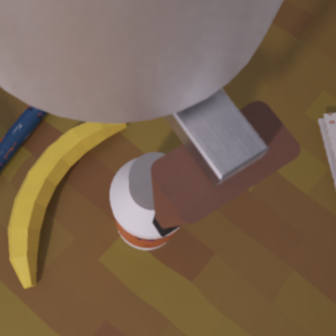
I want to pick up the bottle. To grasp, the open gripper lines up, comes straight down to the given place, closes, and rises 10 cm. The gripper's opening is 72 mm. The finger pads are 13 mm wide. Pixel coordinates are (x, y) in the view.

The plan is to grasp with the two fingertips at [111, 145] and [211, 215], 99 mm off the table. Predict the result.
It's held firmly, and lifts cleanly.
